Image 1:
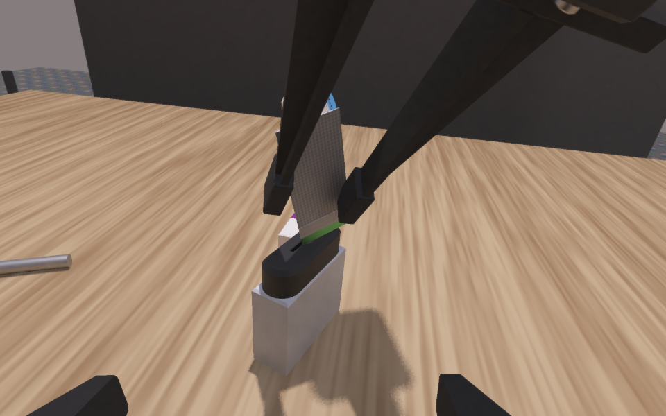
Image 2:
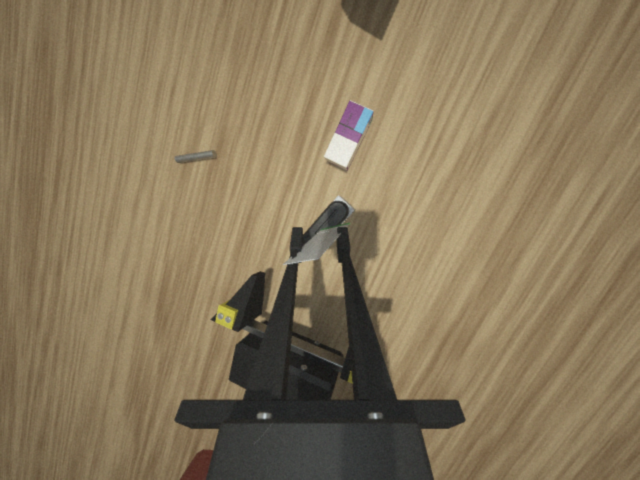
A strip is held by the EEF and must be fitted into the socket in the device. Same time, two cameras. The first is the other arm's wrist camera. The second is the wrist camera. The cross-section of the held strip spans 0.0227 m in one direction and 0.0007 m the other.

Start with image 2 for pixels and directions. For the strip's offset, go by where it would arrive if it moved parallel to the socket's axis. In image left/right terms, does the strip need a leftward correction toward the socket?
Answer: Yes
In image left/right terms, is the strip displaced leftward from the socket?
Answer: No
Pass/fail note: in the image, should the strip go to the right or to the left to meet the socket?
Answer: To the left
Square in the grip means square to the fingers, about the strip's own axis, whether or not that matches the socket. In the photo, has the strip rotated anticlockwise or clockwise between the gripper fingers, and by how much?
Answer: It has rotated 22° anticlockwise between the fingers.
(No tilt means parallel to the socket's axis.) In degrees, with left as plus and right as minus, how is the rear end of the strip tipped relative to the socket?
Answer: +13°
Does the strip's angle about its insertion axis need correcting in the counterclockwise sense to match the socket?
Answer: Yes.
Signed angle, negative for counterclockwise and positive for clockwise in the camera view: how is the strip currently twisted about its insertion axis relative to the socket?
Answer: 32°
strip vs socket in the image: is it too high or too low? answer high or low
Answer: low
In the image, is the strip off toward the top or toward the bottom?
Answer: Bottom
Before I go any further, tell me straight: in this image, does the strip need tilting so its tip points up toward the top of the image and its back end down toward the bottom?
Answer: No
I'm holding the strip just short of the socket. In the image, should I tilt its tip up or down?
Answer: Down
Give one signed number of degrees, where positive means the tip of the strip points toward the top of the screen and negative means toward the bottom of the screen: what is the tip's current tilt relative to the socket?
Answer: 15
